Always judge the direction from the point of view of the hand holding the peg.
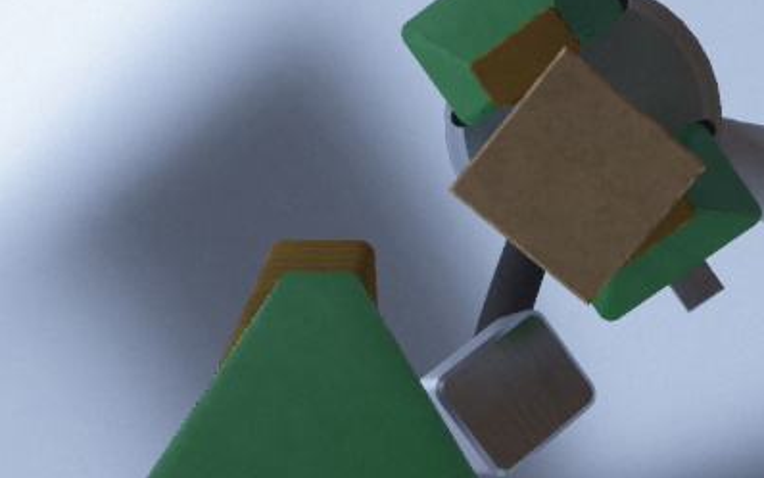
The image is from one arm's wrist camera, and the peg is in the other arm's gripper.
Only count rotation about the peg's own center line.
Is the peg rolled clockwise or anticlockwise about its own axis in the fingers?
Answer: Clockwise
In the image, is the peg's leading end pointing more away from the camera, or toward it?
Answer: Toward
